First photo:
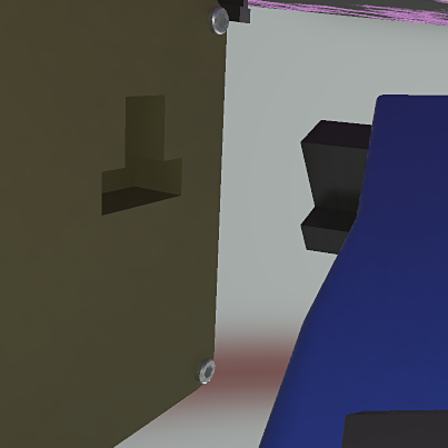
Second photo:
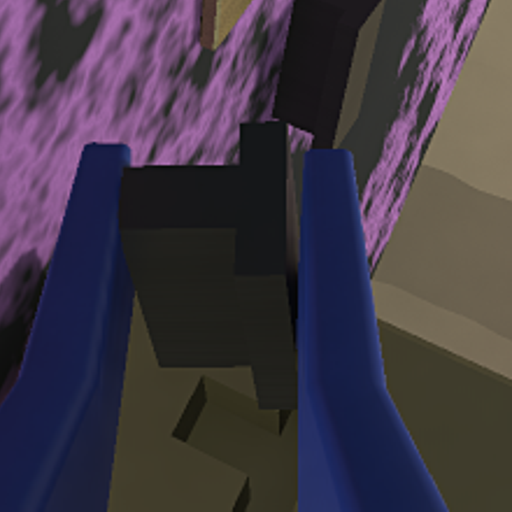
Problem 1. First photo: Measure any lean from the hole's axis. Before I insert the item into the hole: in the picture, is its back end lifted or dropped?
Lifted
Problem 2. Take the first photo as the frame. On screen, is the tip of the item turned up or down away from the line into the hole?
down
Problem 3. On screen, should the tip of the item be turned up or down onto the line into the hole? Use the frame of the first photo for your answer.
up
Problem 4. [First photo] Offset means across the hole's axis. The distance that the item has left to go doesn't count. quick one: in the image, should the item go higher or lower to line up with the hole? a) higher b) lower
b
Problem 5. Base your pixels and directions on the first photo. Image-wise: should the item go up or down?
Down
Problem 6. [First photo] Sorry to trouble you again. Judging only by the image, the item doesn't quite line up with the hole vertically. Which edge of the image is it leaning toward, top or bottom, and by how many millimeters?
Top, 1.0 mm
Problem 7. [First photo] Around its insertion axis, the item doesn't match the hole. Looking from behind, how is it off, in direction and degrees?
Counter-clockwise by 25°
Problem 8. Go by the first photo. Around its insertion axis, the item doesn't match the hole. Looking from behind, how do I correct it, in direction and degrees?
Clockwise by 25°
